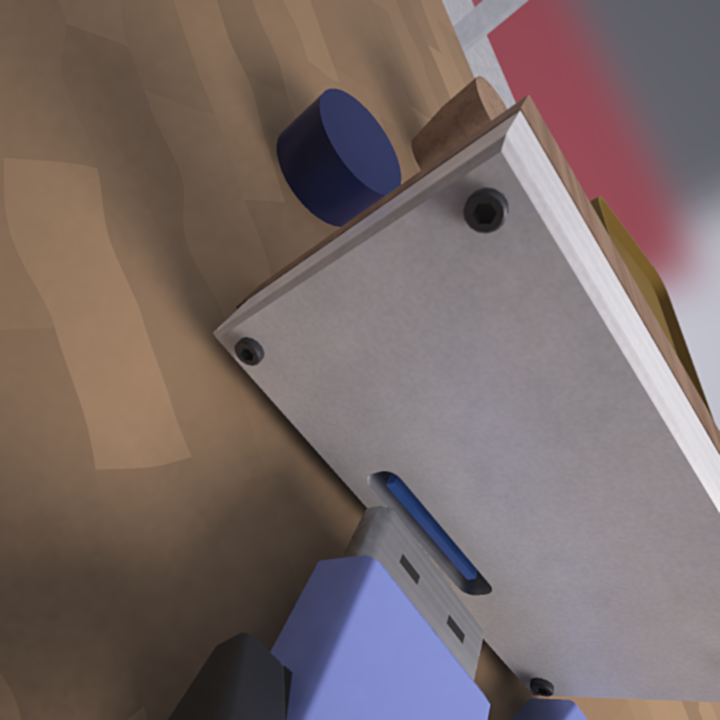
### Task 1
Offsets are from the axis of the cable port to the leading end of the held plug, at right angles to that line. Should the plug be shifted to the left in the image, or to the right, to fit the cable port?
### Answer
It should be shifted to the left.
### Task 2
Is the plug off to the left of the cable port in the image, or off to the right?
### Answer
It's off to the right.
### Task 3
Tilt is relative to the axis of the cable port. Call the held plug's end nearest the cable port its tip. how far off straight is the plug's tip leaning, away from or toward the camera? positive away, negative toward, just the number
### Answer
+2°
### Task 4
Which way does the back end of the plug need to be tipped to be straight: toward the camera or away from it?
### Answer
The back end needs to be tipped away from the camera.
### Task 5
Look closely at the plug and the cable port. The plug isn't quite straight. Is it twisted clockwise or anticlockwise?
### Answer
clockwise
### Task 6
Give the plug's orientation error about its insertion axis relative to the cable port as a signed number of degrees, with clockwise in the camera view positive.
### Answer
3°
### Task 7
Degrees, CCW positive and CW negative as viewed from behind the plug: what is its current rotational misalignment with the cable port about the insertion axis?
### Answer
-3°
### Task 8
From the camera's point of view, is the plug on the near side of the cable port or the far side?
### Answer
The far side.
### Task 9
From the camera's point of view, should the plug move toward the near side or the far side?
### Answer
Toward the near side.
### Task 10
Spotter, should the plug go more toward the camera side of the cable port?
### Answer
Yes
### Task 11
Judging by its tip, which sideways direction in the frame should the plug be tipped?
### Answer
Left
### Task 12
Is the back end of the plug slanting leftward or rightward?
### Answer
It slants leftward.
